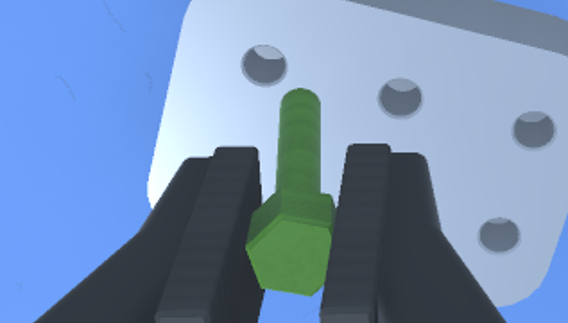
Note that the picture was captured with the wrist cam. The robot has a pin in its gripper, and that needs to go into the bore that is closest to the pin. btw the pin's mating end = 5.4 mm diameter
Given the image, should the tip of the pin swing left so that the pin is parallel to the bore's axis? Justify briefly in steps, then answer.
Tip at [300, 104]
30 mm back along its center line: [297, 228]
If it were straight, that would be at [272, 228]
The difference has a component of 24.2 px right
At about 8.83 px/mm, that's 24.2 / 8.83 = 2.7 mm
Its back end leans asin(2.7 / 30) = 5° that way, so its tip points left
Answer: No
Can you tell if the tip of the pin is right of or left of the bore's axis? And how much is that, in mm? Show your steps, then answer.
Tip at [300, 104], bore at [264, 66]
Gap along the axis ≈ 11.1 mm
Pushed straight in, it lands at [309, 67]
Its miss has a component of 43.7 px right
Scale that way ≈ 7.12 px/mm
Offset = 43.7 / 7.12 = 6.1 mm
Answer: Right, 6.1 mm
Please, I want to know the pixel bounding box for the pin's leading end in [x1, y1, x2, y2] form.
[284, 90, 316, 118]
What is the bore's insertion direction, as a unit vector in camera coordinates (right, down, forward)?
[0.00, -0.36, 0.93]
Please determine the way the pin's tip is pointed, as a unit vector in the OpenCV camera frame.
[-0.10, -0.37, 0.93]
